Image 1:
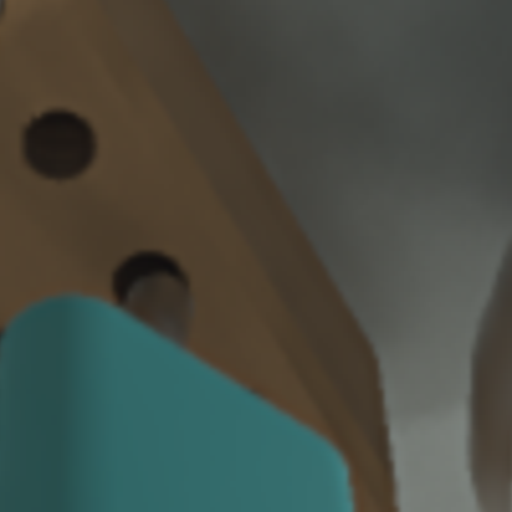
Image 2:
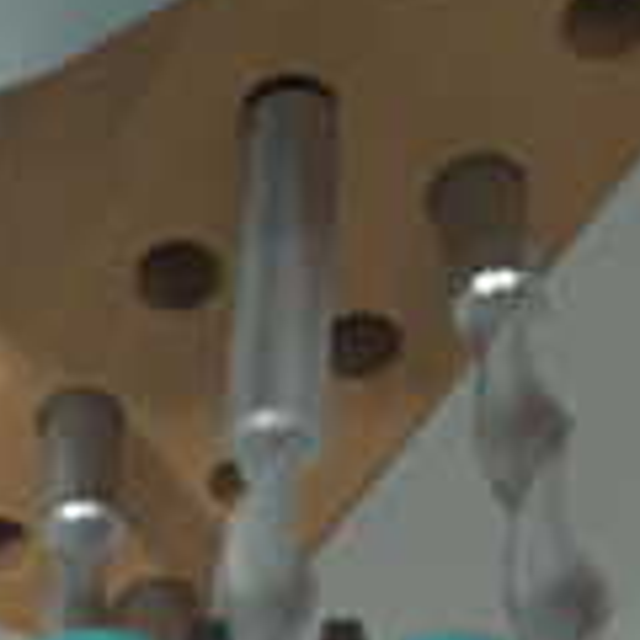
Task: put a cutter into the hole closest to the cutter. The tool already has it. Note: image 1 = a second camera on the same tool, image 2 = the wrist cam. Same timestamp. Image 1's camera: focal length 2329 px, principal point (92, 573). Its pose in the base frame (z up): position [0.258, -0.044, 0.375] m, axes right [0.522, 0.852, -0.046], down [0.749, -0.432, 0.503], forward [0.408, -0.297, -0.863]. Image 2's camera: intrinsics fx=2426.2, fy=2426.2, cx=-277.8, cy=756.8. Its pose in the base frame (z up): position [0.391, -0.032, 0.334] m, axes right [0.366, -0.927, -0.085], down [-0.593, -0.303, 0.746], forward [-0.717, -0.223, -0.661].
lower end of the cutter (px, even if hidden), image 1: (160, 306)
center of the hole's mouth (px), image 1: (148, 287)
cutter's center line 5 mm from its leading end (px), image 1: (155, 322)
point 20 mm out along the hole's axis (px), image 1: (141, 395)
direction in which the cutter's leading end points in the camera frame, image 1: [0.10, -0.37, 0.92]
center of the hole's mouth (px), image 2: (288, 117)
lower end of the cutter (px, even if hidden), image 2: (293, 119)
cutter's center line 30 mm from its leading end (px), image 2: (272, 490)
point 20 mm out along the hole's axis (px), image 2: (312, 318)
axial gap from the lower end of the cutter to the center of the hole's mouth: 2 mm
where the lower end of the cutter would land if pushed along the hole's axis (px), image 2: (291, 100)
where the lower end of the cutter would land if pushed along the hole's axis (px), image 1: (160, 295)
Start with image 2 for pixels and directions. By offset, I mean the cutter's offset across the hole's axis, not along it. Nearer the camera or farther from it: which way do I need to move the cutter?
Farther from it.
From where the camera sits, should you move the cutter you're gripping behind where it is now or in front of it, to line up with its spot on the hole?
Behind
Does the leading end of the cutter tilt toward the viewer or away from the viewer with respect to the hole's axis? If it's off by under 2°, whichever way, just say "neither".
toward
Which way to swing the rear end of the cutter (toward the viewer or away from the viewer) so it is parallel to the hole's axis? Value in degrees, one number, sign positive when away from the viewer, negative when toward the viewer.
-6
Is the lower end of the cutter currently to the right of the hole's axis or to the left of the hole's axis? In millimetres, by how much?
0 mm
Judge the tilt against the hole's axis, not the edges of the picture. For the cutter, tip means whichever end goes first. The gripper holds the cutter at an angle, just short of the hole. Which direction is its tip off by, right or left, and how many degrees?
Right, 7 degrees
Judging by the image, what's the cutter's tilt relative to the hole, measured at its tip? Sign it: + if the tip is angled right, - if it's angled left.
7°
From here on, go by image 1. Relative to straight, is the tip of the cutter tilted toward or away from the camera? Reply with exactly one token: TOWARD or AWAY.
AWAY
